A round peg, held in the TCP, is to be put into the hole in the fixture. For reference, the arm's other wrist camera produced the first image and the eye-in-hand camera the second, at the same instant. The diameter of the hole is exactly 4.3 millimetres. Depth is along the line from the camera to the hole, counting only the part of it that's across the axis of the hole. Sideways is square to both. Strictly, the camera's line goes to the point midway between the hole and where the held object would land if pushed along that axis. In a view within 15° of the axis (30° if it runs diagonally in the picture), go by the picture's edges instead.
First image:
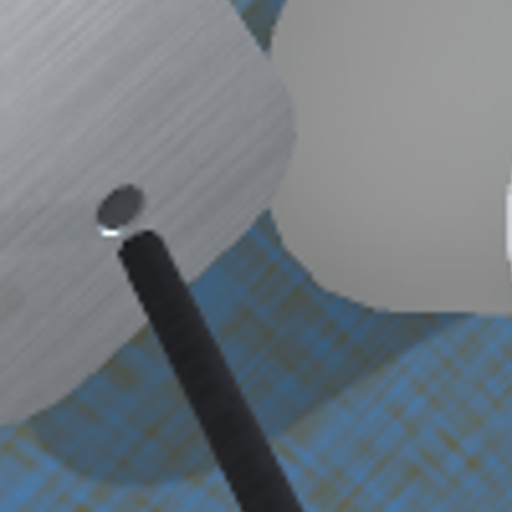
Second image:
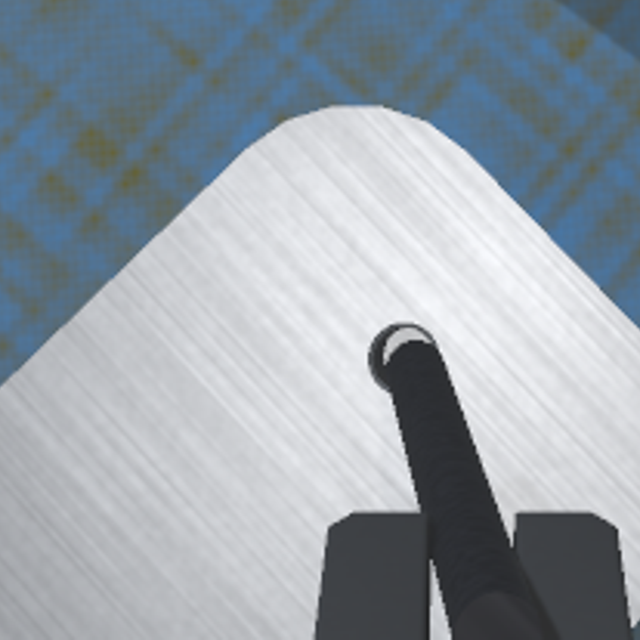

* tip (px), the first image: [141, 250]
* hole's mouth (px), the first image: [120, 210]
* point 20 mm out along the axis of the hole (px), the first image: [248, 341]
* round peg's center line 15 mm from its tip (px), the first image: [201, 368]
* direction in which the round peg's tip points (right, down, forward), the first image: [-0.38, -0.53, 0.76]
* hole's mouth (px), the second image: [404, 359]
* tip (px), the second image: [415, 369]
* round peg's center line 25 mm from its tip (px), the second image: [445, 467]
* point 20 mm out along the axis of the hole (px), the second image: [396, 363]
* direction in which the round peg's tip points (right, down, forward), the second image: [-0.09, 0.01, 1.00]
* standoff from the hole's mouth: 4.9 mm
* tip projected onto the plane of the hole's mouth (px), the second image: [416, 368]
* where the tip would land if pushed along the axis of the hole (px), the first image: [112, 220]
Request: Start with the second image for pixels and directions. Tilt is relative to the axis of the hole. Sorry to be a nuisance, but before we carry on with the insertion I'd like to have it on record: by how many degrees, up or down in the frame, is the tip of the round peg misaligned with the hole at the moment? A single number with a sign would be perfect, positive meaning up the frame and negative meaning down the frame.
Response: +11°
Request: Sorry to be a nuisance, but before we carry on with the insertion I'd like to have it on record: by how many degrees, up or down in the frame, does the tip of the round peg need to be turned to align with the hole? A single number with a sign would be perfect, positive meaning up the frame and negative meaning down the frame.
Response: -11°
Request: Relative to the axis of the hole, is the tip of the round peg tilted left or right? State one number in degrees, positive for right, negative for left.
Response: -5
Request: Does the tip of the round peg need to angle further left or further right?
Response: Further right
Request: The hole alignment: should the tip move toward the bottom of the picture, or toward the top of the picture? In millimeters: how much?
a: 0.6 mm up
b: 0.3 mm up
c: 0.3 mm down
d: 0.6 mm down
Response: a
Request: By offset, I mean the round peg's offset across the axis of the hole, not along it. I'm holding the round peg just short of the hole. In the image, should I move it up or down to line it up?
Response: up
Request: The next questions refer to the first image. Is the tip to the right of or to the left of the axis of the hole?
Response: left
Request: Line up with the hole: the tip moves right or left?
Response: right
